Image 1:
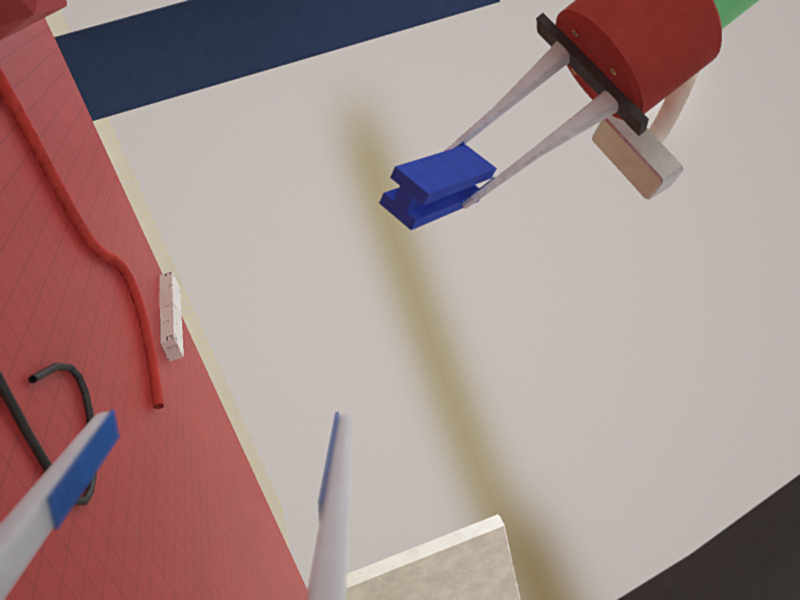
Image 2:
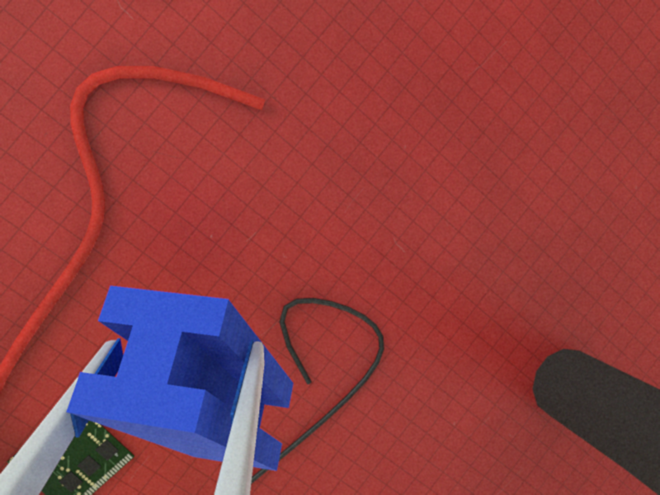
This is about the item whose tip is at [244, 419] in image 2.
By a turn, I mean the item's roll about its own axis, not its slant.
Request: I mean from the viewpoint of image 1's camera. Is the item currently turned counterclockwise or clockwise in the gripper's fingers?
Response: counterclockwise
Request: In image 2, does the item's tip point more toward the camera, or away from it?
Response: away
